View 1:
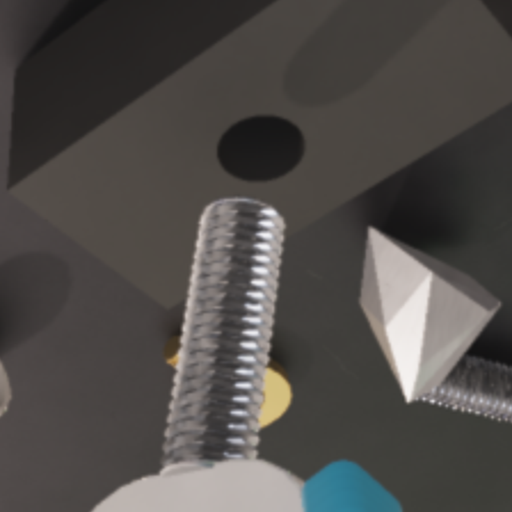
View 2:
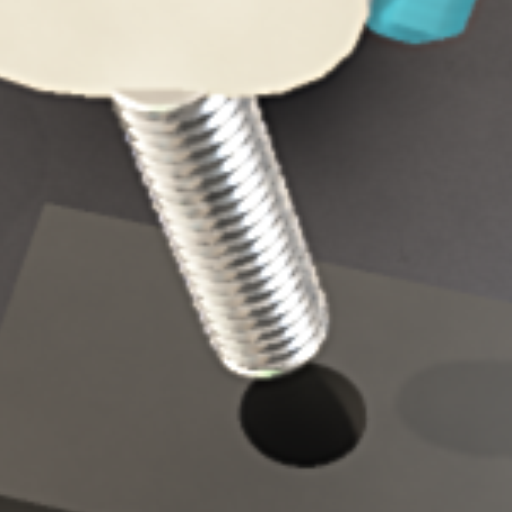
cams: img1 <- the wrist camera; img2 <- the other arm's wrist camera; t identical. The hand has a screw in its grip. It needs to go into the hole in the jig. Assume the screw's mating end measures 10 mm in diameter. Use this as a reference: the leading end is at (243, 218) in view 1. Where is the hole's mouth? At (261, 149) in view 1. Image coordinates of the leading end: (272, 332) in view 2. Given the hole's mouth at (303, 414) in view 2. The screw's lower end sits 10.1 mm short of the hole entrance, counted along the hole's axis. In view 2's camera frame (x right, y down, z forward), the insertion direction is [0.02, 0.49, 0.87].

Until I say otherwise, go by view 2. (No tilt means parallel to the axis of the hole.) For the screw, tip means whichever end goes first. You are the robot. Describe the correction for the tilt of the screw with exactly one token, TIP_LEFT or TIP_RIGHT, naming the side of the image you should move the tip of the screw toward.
TIP_LEFT
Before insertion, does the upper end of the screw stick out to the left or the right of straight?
left
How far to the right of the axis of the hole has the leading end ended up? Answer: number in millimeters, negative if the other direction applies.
-3.4
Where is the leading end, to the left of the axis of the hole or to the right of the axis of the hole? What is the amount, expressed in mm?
Left, 3.4 mm
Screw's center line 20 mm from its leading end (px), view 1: (221, 368)
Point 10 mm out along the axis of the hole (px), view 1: (269, 205)
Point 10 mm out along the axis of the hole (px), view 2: (311, 347)
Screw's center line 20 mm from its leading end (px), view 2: (213, 177)
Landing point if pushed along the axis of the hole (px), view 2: (265, 399)
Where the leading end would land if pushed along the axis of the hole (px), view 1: (236, 161)
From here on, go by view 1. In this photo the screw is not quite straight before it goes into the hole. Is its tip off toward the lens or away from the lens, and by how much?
Toward the lens, 10.1°
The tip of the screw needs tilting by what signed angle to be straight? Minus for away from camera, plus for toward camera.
-10.1°
